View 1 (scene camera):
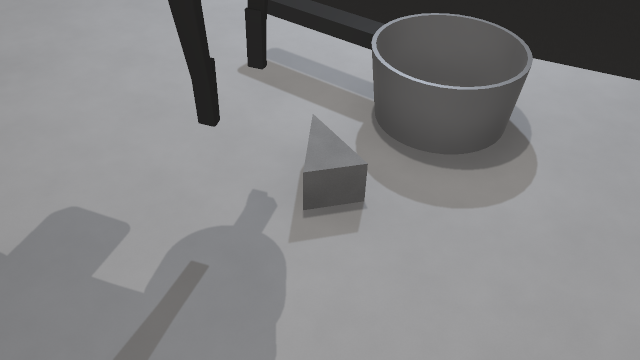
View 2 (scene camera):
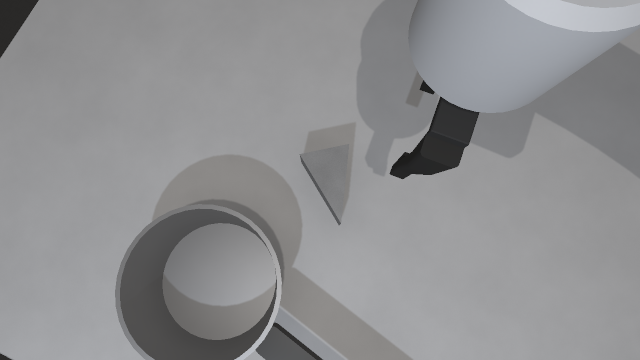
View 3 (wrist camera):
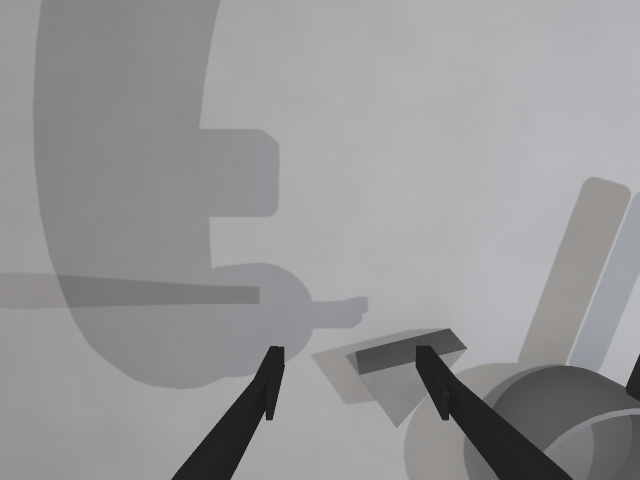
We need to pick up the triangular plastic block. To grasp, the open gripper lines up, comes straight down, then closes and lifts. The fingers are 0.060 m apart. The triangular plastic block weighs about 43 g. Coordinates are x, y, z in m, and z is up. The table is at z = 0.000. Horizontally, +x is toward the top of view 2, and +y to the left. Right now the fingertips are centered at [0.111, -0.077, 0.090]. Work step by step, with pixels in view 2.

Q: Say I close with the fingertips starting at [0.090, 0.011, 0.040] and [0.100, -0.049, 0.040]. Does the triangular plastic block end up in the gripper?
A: Open fingertips: [295, 171] and [365, 160]
Their height above the table: 0.040 m
Way in: clear.
Between the pads: nothing. They close 0.007 m short of it.
Answer: No.
